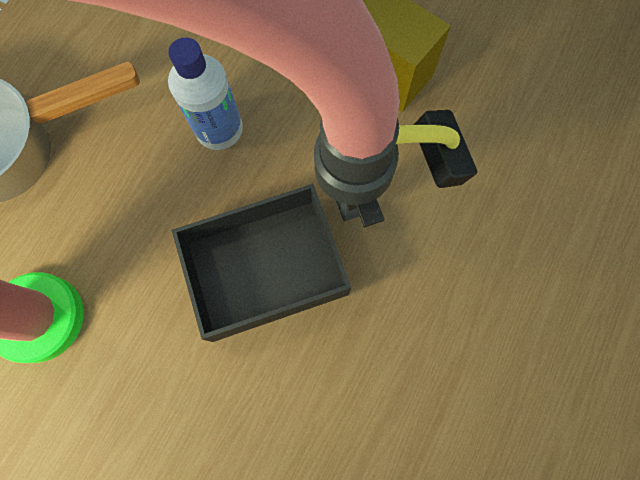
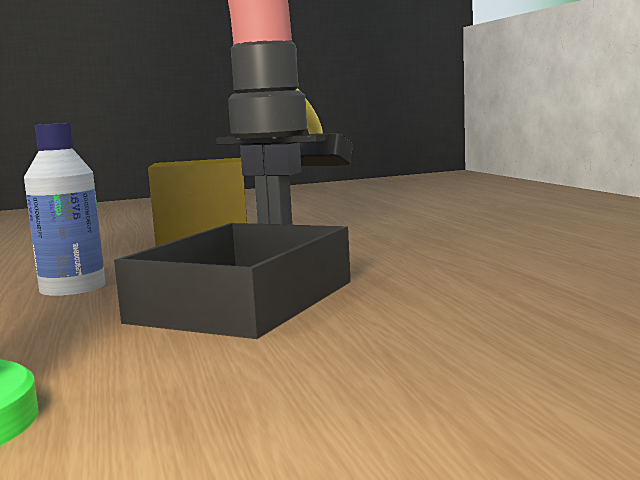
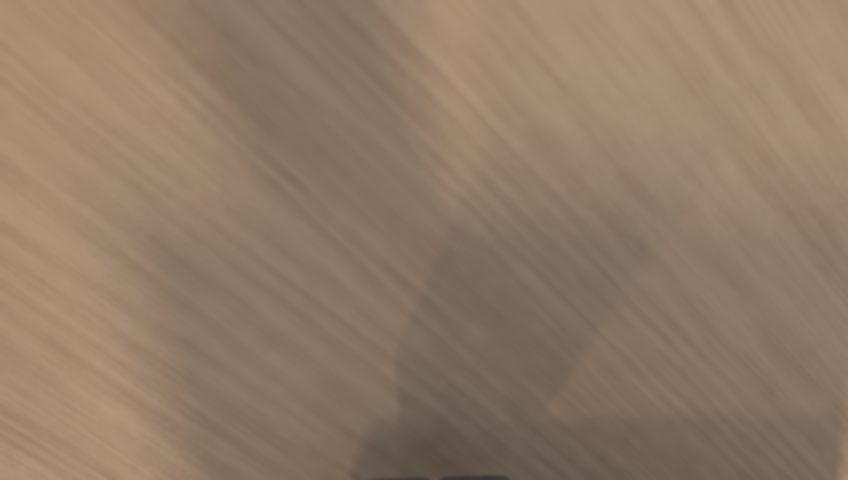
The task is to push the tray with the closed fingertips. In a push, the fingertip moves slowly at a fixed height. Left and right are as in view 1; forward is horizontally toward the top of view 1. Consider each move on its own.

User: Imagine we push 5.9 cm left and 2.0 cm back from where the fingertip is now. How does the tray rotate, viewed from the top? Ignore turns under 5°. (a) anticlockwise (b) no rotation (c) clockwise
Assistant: a

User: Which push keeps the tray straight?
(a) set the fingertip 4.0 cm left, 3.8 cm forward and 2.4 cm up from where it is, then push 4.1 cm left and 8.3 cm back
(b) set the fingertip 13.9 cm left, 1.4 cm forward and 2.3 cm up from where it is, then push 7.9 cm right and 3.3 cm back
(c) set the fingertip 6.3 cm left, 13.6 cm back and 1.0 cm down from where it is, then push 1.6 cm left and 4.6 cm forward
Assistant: (c)

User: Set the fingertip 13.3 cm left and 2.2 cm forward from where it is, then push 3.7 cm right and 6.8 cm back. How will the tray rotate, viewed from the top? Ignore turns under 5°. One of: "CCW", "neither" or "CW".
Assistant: neither
